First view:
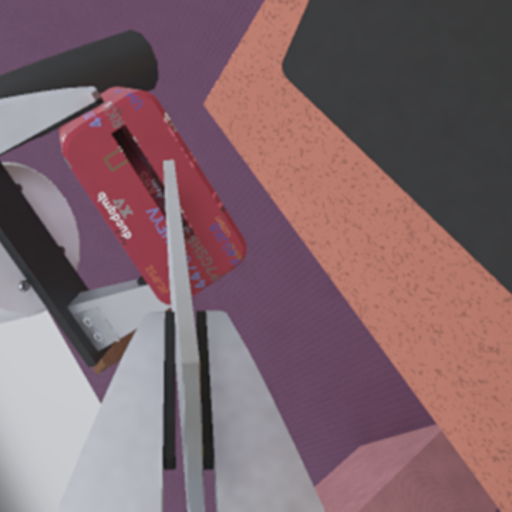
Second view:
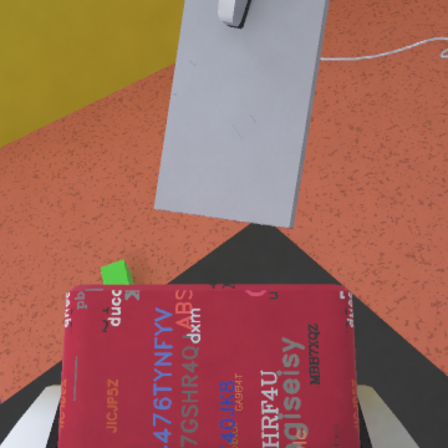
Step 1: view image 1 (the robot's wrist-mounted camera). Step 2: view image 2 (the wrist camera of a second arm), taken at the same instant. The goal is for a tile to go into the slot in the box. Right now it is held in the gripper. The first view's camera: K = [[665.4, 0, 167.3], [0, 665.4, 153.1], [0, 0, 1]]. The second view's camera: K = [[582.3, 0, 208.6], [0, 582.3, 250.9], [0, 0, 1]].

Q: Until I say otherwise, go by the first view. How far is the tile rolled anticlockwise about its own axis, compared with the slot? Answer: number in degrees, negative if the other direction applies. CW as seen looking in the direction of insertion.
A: -28

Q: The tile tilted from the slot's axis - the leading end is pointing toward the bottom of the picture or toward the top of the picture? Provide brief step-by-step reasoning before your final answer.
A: Leading end at [171, 224]
50 mm back along its center line: [182, 332]
If it were straight, that would be at [214, 275]
The difference has a component of 58.8 px toward the bottom of the picture
At about 4.52 px/mm, that's 58.8 / 4.52 = 13.0 mm
Its back end leans asin(13.0 / 50) = 15° that way, so its leading end points toward the top of the picture
Answer: up

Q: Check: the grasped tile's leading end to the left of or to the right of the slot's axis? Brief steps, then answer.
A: Leading end at [171, 224], slot at [154, 185]
Gap along the axis ≈ 19.5 mm
Pushed straight in, it lands at [160, 210]
Its miss has a component of 6.3 px to the right
Scale that way ≈ 3.16 px/mm
Offset = 6.3 / 3.16 = 2.0 mm
Answer: right

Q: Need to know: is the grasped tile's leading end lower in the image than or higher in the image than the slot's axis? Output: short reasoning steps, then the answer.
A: Leading end at [171, 224], slot at [154, 185]
Gap along the axis ≈ 19.5 mm
Pushed straight in, it lands at [160, 210]
Its miss has a component of 25.5 px toward the bottom of the picture
Scale that way ≈ 3.15 px/mm
Offset = 25.5 / 3.15 = 8.1 mm
Answer: lower

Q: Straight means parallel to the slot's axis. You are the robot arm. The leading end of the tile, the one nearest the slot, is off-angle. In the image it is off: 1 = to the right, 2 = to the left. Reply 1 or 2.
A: 1

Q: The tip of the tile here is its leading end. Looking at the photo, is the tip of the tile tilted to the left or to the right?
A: To the right.
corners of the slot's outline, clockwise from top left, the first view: [111, 133], [125, 124], [195, 234], [182, 243]
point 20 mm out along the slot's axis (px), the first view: [165, 196]
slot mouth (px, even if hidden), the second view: [188, 294]
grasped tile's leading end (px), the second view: [219, 218]
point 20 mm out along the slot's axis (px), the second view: [189, 219]
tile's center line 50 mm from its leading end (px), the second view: [249, 23]
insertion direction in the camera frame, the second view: [0.00, 0.98, -0.22]
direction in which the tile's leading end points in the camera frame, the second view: [-0.15, 0.99, 0.04]
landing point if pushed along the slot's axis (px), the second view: [220, 293]
